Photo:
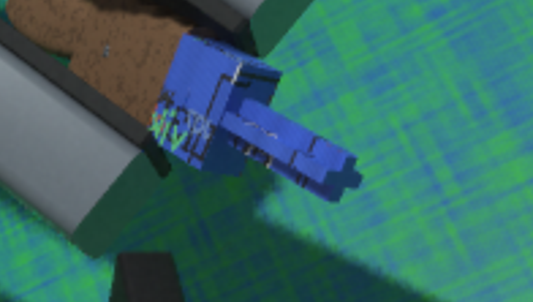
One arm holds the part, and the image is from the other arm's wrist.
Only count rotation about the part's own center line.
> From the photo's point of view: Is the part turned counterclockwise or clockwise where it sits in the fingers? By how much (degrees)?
counterclockwise, 25 deg
